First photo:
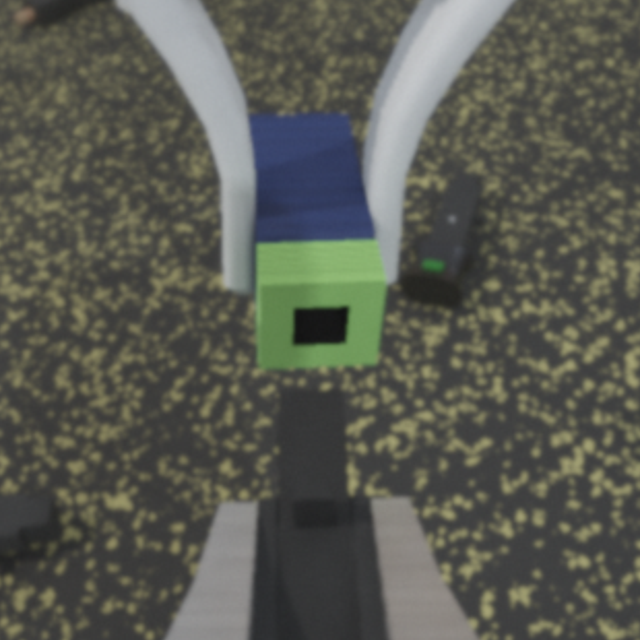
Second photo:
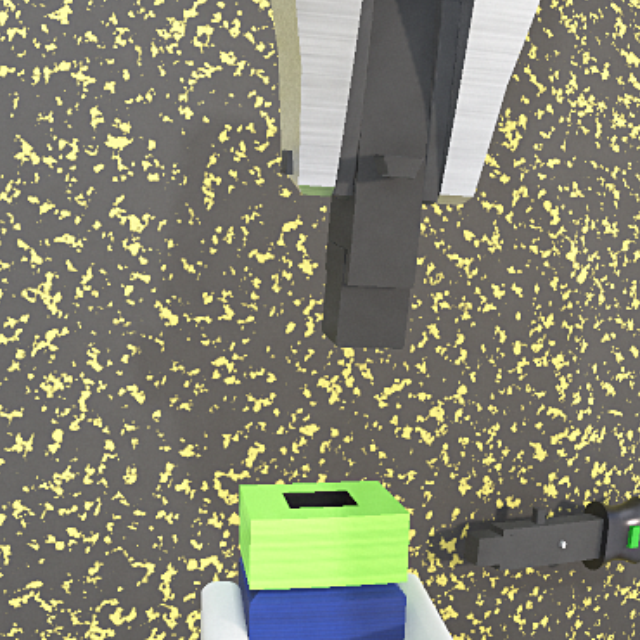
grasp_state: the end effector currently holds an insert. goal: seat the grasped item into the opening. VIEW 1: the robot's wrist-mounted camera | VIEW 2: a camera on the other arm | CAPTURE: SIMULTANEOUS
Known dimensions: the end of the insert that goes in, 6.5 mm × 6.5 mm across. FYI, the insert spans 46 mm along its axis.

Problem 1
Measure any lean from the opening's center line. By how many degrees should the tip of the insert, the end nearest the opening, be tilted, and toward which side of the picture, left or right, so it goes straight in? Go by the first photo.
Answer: 3° to the left

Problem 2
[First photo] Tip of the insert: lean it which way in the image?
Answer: Left

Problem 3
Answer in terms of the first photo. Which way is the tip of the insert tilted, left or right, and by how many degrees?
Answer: Right, 3 degrees

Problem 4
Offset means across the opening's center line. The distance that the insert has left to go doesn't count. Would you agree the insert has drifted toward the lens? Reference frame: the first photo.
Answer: Yes

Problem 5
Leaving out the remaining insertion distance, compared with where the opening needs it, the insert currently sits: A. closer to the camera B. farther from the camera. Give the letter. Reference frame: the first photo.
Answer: A

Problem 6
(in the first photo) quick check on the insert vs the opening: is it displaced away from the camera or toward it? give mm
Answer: toward the camera, 6 mm

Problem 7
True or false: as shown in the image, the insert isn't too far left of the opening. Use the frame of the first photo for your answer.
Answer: False

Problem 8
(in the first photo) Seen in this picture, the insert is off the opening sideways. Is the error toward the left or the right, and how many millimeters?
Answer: Toward the left, 2 mm

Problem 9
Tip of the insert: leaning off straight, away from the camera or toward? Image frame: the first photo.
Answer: Away

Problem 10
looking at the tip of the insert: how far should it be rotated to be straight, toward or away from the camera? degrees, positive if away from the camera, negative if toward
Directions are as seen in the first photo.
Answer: -9°
